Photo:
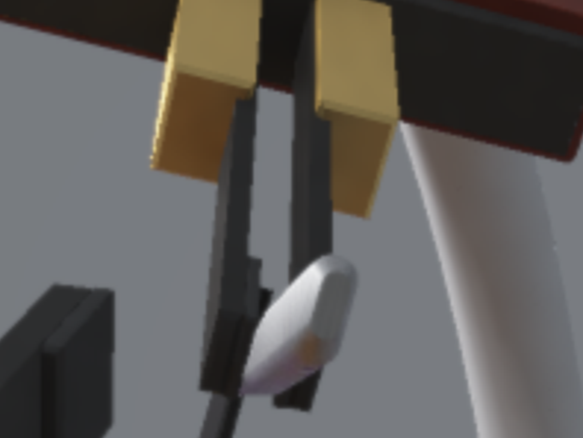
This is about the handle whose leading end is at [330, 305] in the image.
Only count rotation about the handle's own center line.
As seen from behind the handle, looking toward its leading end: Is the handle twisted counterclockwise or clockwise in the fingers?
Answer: Counterclockwise

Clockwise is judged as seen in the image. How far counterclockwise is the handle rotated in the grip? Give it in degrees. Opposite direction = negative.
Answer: -5
